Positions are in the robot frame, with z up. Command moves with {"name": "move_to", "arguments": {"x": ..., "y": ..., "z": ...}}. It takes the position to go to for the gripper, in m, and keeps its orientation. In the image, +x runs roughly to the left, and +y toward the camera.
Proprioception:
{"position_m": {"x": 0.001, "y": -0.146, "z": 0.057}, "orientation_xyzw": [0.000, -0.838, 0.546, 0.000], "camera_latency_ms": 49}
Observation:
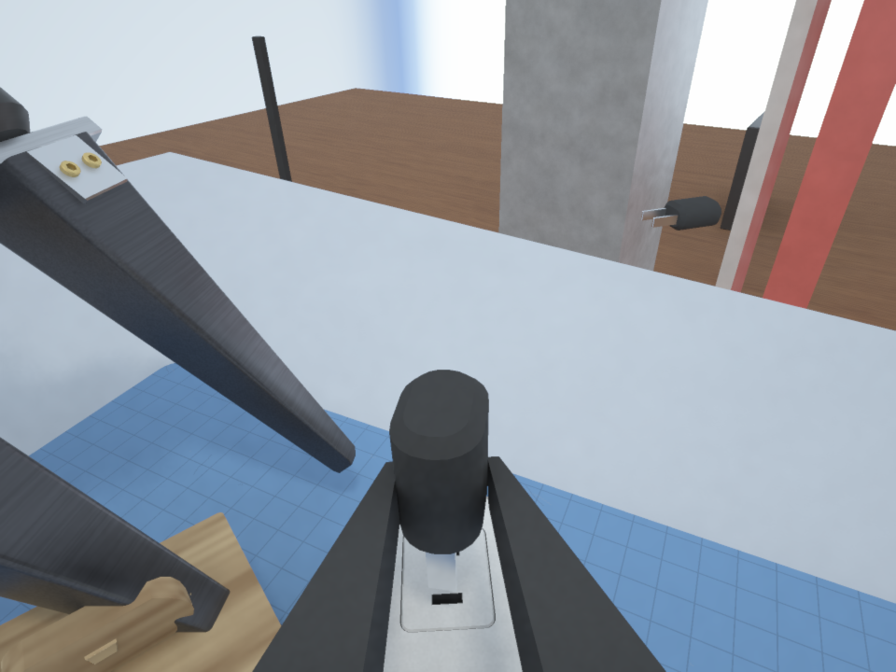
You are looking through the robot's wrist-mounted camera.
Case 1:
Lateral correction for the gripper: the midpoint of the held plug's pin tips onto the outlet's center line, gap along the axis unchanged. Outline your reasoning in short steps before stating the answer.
Now at {"x": 0.001, "y": -0.146, "z": 0.057}
Move by {"x": 0.001, "y": -0.004, "z": 0.000}
x: 0.001 + 0.001 = 0.002
y: -0.146 - 0.004 = -0.150
z: 0.057 + 0.000 = 0.057
=> {"name": "move_to", "arguments": {"x": 0.002, "y": -0.150, "z": 0.057}}
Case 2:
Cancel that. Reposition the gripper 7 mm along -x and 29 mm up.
{"name": "move_to", "arguments": {"x": -0.006, "y": -0.146, "z": 0.086}}
